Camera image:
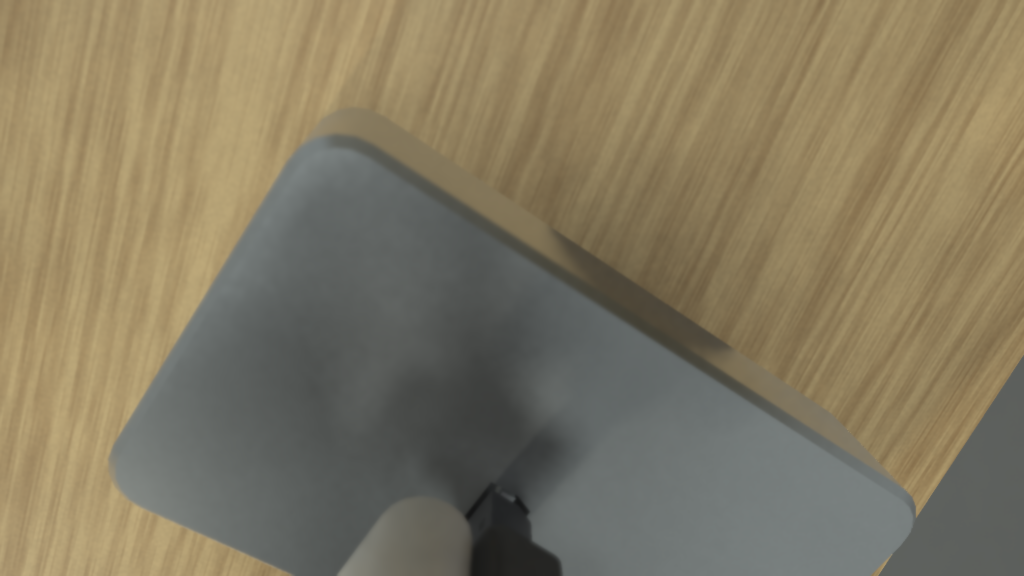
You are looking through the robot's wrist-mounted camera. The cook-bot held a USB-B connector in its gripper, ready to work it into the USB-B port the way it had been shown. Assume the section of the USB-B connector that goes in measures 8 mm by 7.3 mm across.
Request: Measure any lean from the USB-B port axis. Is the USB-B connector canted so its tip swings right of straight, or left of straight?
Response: Right
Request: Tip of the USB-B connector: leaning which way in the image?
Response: Right
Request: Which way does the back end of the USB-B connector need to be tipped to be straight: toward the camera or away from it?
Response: The back end needs to be tipped away from the camera.
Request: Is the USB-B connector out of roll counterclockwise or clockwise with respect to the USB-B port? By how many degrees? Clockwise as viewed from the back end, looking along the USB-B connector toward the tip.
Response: counterclockwise, 0.1°
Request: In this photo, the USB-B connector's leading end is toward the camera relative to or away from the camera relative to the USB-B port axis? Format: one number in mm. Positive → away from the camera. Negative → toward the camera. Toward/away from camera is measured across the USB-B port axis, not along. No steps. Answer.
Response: 0.0
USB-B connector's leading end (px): [497, 522]
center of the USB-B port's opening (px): [496, 515]
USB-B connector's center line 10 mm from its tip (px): [496, 569]
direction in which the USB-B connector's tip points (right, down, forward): [0.00, -0.29, 0.96]
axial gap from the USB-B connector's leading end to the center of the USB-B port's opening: 1.7 mm
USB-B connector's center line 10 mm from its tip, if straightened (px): [504, 574]
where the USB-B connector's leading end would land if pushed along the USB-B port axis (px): [496, 515]
